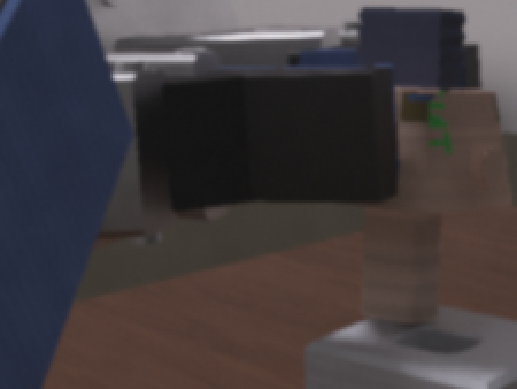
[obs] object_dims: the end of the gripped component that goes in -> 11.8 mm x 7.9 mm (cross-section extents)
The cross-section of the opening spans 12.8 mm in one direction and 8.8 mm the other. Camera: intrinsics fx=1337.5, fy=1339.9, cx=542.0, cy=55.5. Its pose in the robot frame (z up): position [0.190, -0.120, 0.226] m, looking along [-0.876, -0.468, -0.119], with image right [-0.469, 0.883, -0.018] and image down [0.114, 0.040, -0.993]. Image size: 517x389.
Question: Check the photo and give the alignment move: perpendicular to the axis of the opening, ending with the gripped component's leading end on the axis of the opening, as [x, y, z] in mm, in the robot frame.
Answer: [4.8, 10.4, 0.0]

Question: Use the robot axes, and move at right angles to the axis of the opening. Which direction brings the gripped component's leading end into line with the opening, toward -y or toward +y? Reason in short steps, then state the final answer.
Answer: Move to the right ≈ 6.0 mm, along [-0.56, 0.83, 0.00]
Move further from the camera ≈ -9.7 mm, along [-0.83, -0.56, 0.00]
y: 6.0 × 0.83 + -9.7 × -0.56 = 10.4 mm
Answer: +y

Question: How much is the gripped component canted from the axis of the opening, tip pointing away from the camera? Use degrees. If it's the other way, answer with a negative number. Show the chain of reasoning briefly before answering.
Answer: If it were straight, the gripped component would be seen about 72° from end-on
It's seen about 79° from end-on
Its back end leans 79 - 72 = 7° further from the camera, so its tip points nearer to the camera
Answer: -7

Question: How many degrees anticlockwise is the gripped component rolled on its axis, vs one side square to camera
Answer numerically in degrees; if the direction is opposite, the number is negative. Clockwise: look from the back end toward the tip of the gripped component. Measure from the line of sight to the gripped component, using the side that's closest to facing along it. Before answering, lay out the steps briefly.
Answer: Across its tip, its midline runs from (371, 311) to (427, 320)
Square to the camera, that would run from (364, 315) to (433, 317)
So it's rolled about 35° clockwise
Answer: -35

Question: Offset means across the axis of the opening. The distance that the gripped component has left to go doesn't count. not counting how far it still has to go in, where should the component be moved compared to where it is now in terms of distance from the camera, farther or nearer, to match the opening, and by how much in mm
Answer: nearer, 9.7 mm

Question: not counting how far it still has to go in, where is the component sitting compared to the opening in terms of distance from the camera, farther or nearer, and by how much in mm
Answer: farther, 9.7 mm

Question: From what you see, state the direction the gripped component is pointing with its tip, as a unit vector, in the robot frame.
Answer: [0.14, 0.00, -0.99]

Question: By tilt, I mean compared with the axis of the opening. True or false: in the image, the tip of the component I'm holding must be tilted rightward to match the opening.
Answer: True

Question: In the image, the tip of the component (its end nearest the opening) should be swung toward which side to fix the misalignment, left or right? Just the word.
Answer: right

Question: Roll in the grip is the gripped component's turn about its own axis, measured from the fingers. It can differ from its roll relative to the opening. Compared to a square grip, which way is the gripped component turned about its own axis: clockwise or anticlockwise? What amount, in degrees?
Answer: Clockwise, 9 degrees

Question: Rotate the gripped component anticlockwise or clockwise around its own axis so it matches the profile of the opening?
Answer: Clockwise
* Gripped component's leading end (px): (399, 316)
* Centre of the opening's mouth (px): (437, 339)
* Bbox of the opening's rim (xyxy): [395, 327, 479, 352]
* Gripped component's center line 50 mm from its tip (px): (412, 8)
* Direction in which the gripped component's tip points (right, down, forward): [-0.04, 1.00, -0.01]
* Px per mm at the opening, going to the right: 6.4
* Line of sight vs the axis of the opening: 71 degrees

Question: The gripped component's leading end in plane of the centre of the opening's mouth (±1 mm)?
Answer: Yes
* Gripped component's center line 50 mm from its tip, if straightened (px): (389, 9)
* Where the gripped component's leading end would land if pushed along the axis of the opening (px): (399, 321)
